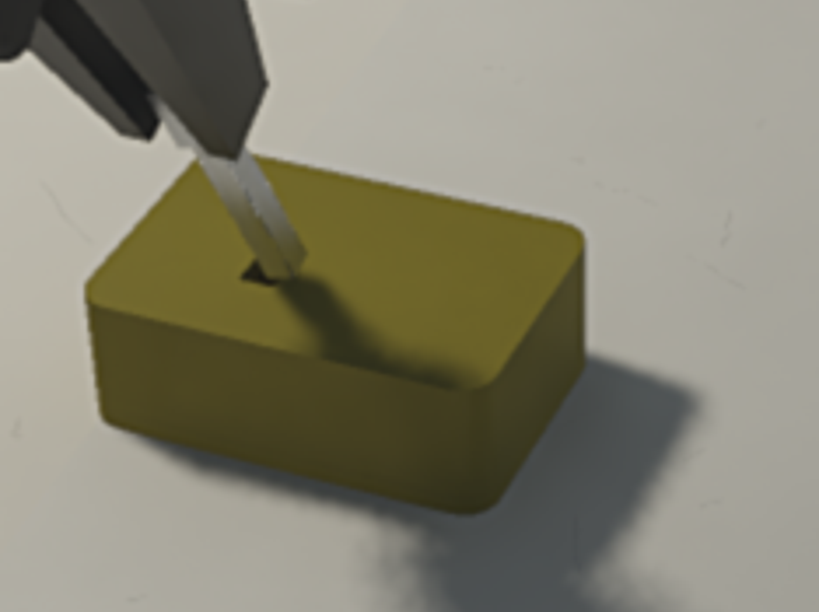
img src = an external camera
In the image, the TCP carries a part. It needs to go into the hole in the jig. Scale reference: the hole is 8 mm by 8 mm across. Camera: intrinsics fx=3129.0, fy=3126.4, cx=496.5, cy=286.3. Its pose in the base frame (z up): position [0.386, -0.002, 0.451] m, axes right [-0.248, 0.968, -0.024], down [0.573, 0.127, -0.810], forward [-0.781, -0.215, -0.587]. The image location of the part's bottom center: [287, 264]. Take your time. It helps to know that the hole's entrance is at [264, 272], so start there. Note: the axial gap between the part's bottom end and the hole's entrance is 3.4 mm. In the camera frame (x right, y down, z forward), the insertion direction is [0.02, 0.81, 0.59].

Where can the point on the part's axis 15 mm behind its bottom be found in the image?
[257, 213]

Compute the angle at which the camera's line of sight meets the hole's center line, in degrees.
55

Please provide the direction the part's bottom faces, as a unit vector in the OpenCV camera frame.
[0.34, 0.67, 0.66]

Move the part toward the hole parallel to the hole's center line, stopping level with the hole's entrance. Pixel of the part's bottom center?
[288, 278]

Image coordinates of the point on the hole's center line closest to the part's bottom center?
[263, 258]

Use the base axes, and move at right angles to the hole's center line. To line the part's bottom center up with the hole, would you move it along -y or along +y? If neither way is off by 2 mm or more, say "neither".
-y

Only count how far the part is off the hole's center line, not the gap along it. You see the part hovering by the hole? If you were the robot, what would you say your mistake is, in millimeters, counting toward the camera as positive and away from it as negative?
+2.7 mm

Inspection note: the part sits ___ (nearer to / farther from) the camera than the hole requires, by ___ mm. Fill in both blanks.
Nearer to, 2.7 mm

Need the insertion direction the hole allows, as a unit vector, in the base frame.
[0.00, 0.00, -1.00]

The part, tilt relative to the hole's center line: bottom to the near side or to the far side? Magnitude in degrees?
7 degrees to the far side

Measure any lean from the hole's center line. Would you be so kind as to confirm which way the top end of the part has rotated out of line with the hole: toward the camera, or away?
Toward

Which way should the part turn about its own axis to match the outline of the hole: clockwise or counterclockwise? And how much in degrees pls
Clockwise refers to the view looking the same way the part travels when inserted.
Hard to tell from this view: probably between 11 degrees clockwise and 29 degrees counterclockwise. A closer look or another angle would help.

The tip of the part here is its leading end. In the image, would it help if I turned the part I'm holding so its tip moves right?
No

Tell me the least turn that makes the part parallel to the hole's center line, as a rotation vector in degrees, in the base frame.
[-16, -13, 0]

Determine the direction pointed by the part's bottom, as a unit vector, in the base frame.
[-0.22, 0.28, -0.94]

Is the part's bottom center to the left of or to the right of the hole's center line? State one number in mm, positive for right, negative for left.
4.7

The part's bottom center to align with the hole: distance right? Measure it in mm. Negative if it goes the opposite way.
-4.7

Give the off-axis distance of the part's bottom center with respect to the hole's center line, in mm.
5.5

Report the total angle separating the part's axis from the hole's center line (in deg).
21
